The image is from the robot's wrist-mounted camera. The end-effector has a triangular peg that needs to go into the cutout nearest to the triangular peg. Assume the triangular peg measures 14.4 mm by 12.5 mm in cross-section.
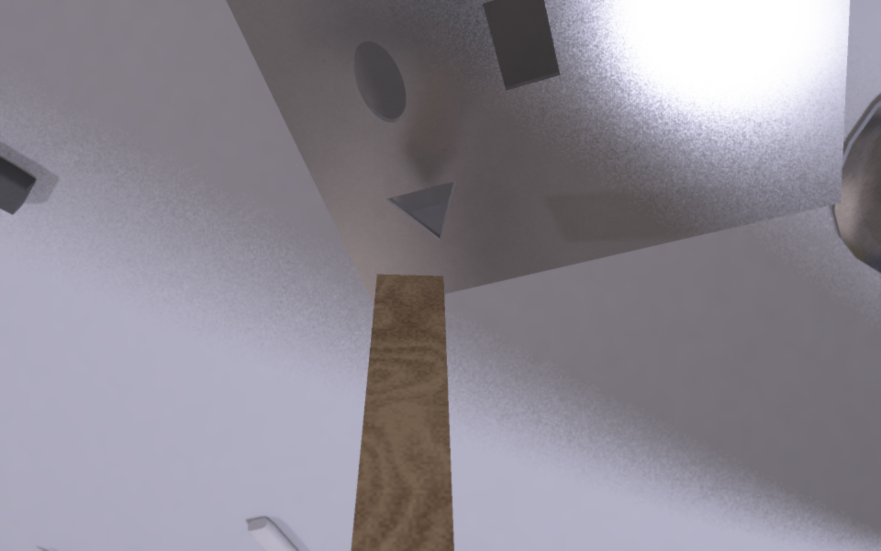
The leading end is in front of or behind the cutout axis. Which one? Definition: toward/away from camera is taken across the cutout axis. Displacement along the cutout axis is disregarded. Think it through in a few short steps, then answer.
Leading end at [409, 290], cutout at [427, 207]
Gap along the axis ≈ 28.4 mm
Pushed straight in, it lands at [416, 220]
Its miss has a component of 13.5 px away from the viewer
Scale that way ≈ 3.39 px/mm
Offset = 13.5 / 3.39 = 4.0 mm
Final answer: Behind
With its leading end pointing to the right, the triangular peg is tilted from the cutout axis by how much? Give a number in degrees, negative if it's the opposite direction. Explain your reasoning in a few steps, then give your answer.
Leading end at [409, 290]
50 mm back along its center line: [404, 478]
If it were straight, that would be at [390, 482]
The difference has a component of 13.4 px to the right
At about 6.2 px/mm, that's 13.4 / 6.2 = 2.2 mm
Its rear end leans asin(2.2 / 50) = 3° that way, so its leading end points to the left
Final answer: -3
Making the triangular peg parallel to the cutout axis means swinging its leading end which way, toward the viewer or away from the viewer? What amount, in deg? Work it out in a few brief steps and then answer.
Leading end at [409, 290]
50 mm back along its center line: [404, 478]
If it were straight, that would be at [390, 482]
The difference has a component of 4.7 px toward the viewer
At about 3.78 px/mm, that's 4.7 / 3.78 = 1.2 mm
Its rear end leans asin(1.2 / 50) = 1° that way, so its leading end points away from the viewer
Final answer: 1° toward
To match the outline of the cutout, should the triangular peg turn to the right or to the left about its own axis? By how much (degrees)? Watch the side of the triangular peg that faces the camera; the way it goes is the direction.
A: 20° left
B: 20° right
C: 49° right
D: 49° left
A
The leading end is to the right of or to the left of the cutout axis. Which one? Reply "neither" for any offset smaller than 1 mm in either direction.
Left
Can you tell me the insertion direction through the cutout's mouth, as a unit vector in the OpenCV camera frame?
[0.02, -0.61, 0.79]
